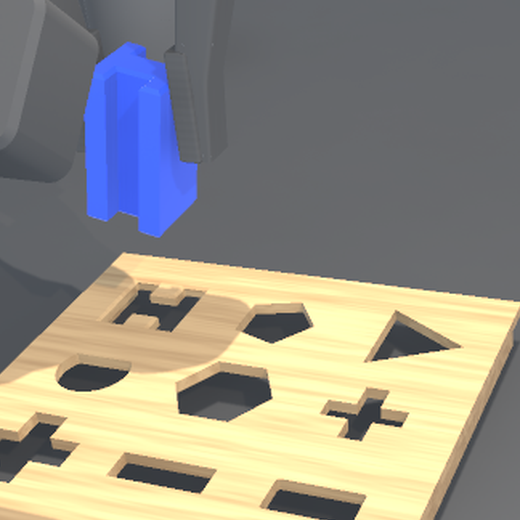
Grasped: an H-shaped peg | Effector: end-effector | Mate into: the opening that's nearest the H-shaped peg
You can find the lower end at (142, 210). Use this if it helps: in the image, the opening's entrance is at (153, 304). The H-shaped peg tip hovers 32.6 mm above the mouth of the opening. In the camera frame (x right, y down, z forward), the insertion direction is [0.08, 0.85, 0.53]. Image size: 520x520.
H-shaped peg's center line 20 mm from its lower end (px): (142, 151)
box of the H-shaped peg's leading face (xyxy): [94, 186, 189, 235]
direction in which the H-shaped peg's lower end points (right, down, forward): [-0.09, 0.79, 0.60]
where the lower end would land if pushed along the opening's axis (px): (159, 303)
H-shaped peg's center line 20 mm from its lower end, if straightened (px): (131, 148)
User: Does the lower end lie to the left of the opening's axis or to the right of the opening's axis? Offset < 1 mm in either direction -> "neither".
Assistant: right
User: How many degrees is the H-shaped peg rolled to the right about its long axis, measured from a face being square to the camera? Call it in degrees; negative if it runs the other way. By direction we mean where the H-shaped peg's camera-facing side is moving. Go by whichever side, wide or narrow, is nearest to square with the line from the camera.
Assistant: -29
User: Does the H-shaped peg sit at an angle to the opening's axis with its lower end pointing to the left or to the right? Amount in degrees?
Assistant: 8° left
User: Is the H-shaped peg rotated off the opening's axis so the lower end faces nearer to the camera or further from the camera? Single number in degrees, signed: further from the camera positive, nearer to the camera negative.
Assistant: +7
